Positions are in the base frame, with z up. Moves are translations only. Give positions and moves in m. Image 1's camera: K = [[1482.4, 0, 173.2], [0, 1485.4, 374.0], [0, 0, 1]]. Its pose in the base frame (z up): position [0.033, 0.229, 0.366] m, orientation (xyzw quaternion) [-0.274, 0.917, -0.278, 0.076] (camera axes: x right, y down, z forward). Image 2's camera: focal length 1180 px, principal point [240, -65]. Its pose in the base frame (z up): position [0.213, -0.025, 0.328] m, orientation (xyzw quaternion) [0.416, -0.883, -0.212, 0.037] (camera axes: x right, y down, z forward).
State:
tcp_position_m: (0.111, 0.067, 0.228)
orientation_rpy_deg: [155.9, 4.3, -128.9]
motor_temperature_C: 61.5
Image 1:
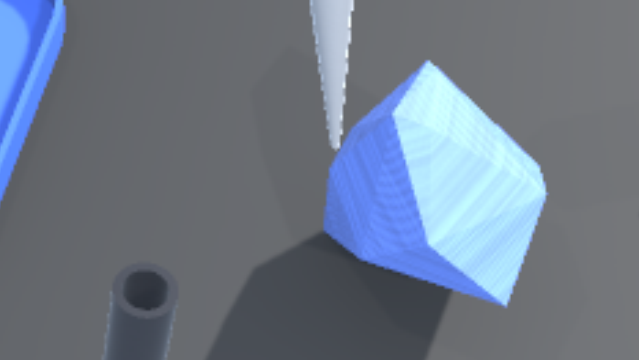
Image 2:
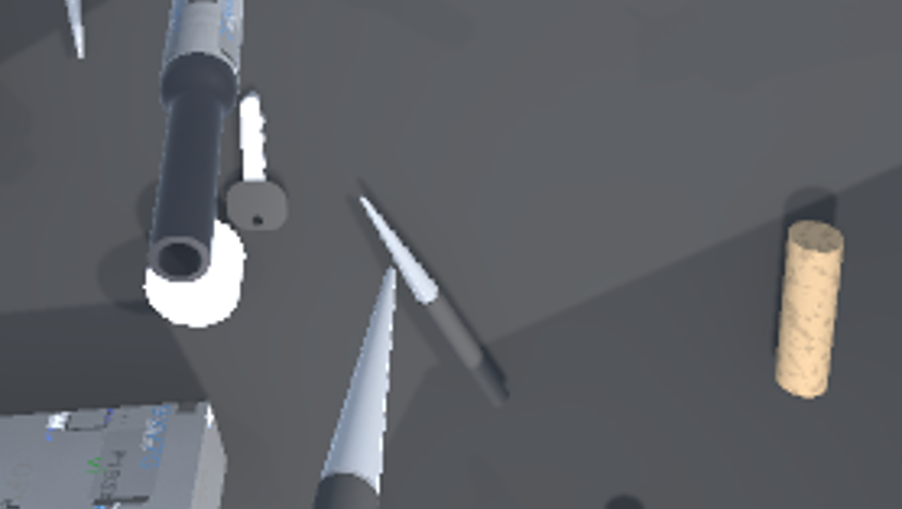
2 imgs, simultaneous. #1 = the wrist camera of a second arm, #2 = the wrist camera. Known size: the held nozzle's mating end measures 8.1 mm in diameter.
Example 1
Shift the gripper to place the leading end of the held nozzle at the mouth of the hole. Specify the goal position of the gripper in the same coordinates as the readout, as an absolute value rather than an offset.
(0.127, 0.105, 0.214)
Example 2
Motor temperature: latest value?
61.5 C
